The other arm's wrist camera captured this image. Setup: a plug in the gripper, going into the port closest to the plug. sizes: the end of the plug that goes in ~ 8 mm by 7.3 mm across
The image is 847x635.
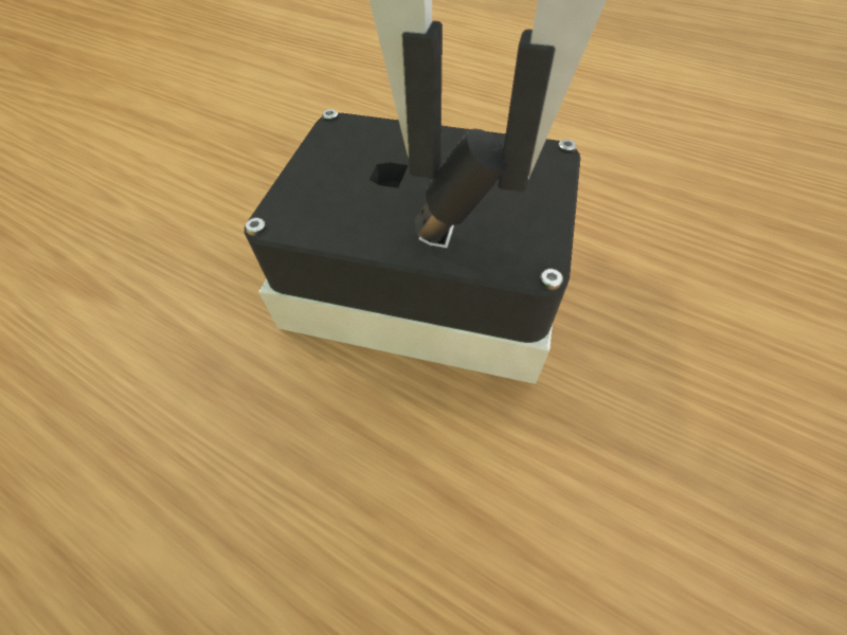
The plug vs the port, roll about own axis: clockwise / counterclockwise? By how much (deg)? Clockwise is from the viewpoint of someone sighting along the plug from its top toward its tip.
Counterclockwise, 27.1 degrees

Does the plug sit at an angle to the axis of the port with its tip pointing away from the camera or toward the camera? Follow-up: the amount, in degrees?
Away, 7.5 degrees

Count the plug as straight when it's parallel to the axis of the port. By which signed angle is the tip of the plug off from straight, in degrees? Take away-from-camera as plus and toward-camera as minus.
+7.5°

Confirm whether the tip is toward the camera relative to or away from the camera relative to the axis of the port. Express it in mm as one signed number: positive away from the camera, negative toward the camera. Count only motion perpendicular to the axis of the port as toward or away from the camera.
-2.4

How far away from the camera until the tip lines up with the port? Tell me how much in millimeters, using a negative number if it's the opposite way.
2.4

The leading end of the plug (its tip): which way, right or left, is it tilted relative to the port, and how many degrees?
Left, 26.9°

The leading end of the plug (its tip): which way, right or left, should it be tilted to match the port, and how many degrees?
Right, 26.9°
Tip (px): [425, 229]
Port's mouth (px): [436, 233]
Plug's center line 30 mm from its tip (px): [478, 160]
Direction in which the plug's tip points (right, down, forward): [-0.43, 0.41, 0.80]
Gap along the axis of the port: 4.3 mm
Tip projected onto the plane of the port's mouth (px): [426, 239]
